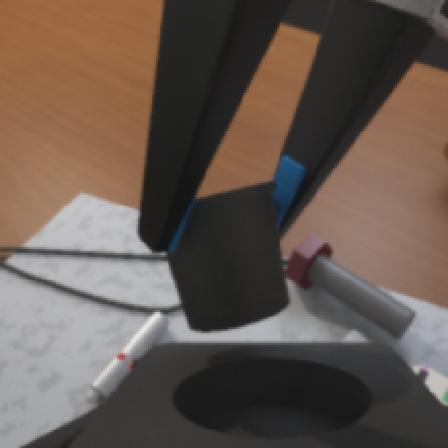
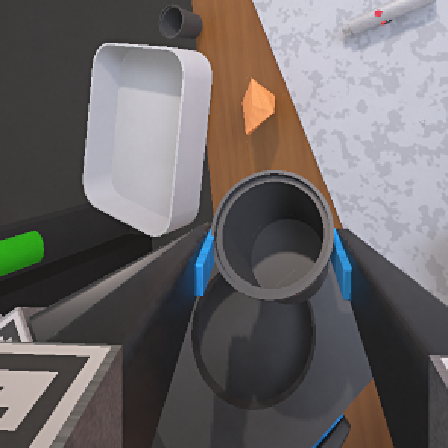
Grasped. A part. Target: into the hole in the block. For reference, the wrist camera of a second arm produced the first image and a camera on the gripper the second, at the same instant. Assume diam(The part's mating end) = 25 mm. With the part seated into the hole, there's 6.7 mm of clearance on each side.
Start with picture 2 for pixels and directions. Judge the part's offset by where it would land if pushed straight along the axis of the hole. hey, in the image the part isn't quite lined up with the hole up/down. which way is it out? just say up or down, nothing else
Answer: up
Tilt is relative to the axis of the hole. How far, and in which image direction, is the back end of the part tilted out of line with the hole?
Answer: 11° to the left
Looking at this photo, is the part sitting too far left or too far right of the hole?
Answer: It's sitting too far right.
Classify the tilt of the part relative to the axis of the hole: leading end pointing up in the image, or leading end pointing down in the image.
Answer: down
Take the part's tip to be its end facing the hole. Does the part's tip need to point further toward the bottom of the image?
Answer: No
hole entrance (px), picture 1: (271, 390)
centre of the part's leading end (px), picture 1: (239, 312)
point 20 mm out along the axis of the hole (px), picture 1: (270, 288)
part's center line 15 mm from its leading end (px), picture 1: (224, 251)
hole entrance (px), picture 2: (253, 327)
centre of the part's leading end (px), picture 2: (288, 257)
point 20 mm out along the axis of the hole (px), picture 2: (250, 331)
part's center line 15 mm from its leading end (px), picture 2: (279, 243)
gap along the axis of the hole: 1.1 cm
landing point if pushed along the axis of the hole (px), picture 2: (286, 261)
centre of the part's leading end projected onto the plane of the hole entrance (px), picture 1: (239, 357)
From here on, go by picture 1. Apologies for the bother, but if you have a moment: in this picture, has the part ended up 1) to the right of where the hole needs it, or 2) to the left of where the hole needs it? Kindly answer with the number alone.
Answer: 2
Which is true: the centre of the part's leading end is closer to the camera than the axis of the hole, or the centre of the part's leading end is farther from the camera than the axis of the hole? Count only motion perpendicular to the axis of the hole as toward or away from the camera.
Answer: farther
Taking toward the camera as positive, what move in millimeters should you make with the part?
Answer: 20 mm
